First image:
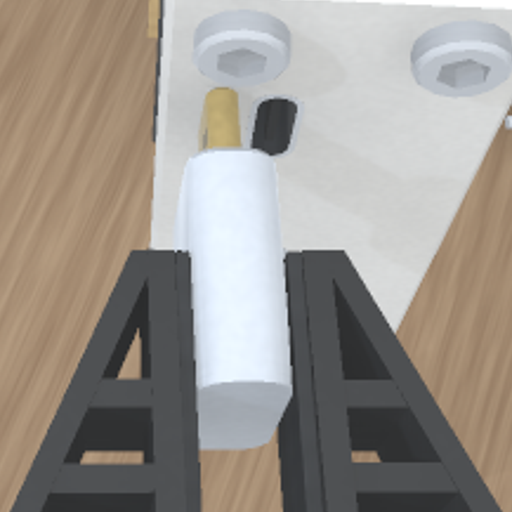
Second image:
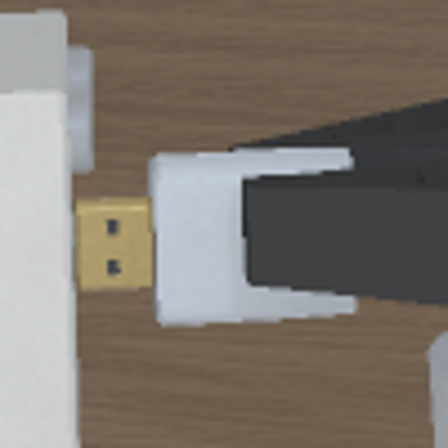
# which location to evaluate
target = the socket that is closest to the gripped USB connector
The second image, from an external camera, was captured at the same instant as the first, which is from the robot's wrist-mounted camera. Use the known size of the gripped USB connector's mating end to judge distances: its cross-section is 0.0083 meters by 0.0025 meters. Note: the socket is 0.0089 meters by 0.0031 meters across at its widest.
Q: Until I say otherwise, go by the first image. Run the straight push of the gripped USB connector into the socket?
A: No. Tilt the gripped USB connector's rear end 4° left, pivoting on its leading end. Roll it 2° counterclockwise, as seen from its rear end. Move the gripped USB connector 4.4 mm right and 2.3 mm away from the camera. Then push it straight in.
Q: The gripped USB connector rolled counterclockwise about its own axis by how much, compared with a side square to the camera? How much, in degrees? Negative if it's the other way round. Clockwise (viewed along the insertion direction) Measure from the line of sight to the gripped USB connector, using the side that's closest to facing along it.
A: -8
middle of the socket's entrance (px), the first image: [273, 127]
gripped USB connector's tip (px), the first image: [217, 114]
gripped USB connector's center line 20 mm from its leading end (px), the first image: [231, 355]
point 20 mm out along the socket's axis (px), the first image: [270, 365]
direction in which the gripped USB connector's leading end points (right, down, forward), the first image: [-0.01, -0.90, 0.43]
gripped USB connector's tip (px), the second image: [74, 245]
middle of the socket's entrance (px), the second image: [72, 251]
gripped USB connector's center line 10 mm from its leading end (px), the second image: [186, 239]
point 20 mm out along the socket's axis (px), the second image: [295, 244]
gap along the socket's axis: 0.2 mm
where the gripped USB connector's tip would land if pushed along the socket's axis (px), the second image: [71, 245]
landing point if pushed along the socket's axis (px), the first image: [217, 111]
